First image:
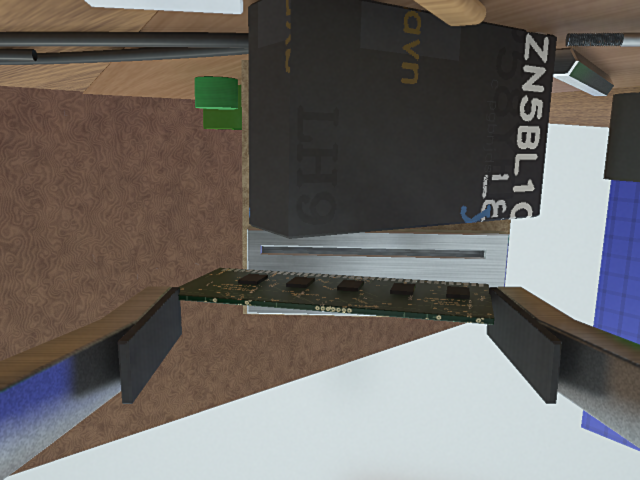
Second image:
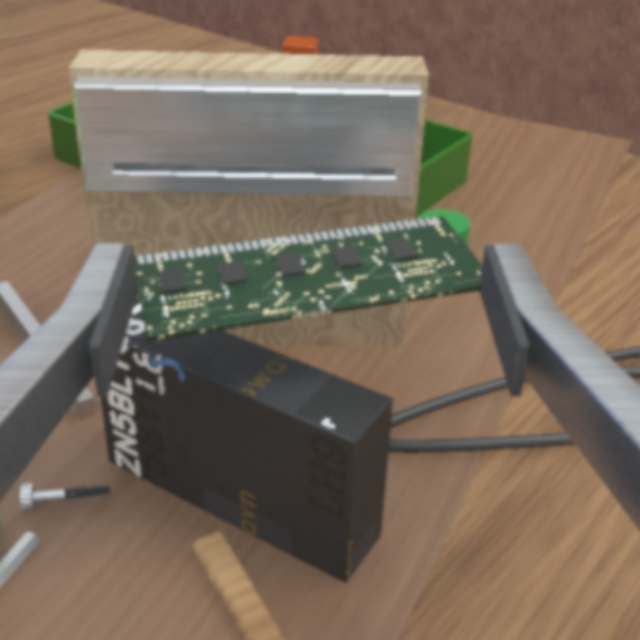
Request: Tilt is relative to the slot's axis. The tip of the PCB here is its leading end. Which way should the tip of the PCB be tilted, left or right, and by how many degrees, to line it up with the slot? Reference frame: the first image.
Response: Left, 15 degrees
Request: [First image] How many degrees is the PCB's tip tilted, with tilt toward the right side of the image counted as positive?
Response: 15°
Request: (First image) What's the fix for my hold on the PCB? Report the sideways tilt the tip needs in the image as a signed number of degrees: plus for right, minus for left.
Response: -15°
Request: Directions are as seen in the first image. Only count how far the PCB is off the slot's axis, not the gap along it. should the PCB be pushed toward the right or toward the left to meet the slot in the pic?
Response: toward the right
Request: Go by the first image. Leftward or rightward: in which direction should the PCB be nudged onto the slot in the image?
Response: Rightward
